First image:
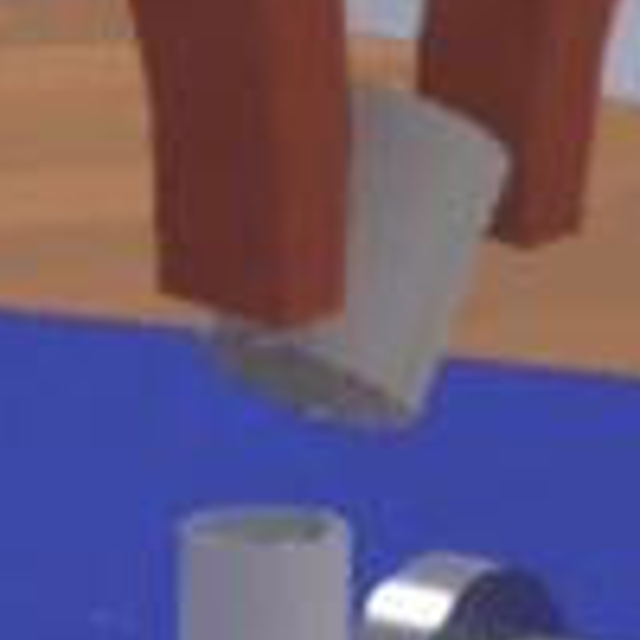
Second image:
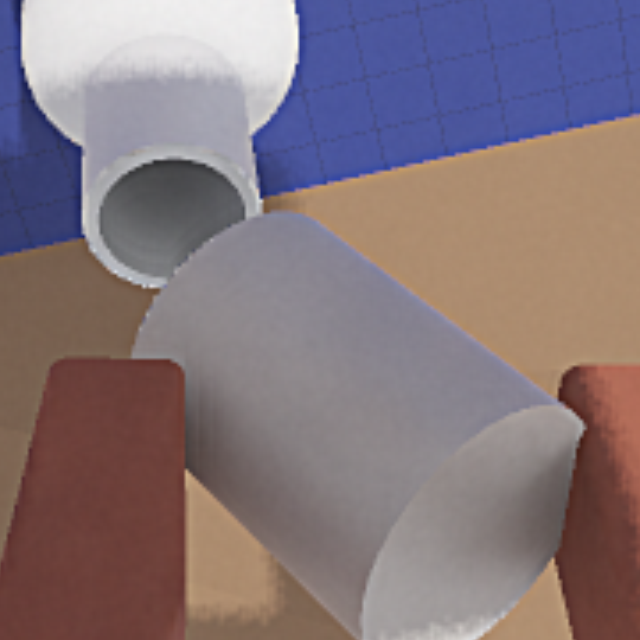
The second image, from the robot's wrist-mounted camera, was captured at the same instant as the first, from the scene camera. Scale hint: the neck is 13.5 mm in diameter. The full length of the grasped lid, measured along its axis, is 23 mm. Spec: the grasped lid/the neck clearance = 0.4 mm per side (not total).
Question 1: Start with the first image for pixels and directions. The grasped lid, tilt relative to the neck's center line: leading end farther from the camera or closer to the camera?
Closer

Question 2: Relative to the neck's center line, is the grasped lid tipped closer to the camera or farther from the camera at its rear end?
Farther

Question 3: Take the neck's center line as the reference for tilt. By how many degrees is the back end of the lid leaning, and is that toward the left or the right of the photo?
20°, toward the right.

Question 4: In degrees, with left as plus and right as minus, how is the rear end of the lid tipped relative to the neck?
-20°

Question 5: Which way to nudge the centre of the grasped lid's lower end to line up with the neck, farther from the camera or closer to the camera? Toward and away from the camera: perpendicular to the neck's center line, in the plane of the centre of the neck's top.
Closer
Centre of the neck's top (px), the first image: (264, 525)
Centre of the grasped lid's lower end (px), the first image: (304, 384)
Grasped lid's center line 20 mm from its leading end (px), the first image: (387, 161)
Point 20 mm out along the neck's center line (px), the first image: (262, 283)
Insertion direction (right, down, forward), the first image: [-0.05, 0.95, 0.30]
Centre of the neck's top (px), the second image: (172, 220)
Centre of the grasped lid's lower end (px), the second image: (235, 327)
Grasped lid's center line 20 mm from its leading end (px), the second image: (439, 504)
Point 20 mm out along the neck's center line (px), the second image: (185, 405)
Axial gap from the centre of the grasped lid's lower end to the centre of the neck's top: 0.0112 m
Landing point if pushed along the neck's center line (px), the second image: (224, 230)
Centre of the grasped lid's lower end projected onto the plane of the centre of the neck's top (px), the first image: (304, 518)
